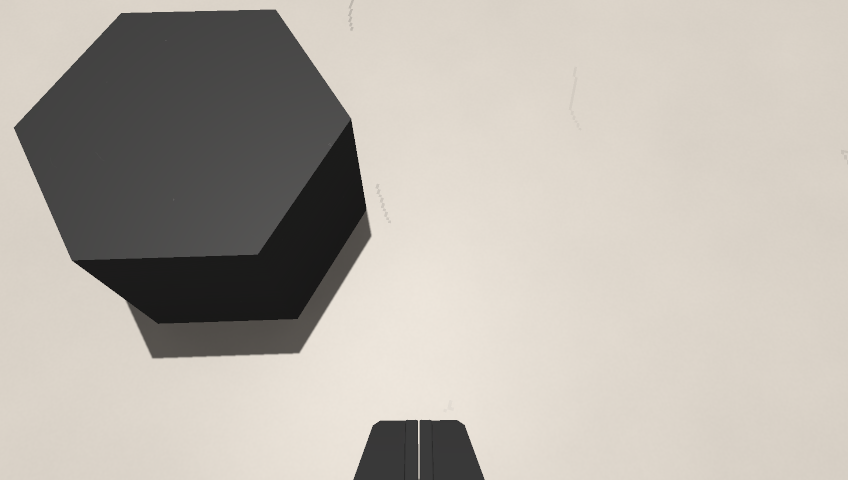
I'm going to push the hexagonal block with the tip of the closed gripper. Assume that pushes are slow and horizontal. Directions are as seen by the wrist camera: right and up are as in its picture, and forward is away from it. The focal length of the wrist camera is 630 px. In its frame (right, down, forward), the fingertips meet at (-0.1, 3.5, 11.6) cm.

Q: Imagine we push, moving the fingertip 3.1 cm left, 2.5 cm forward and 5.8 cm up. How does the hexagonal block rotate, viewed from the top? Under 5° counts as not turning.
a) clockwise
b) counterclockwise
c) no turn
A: b

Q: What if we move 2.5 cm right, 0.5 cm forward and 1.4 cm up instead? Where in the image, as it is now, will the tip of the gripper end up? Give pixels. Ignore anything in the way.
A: (551, 347)
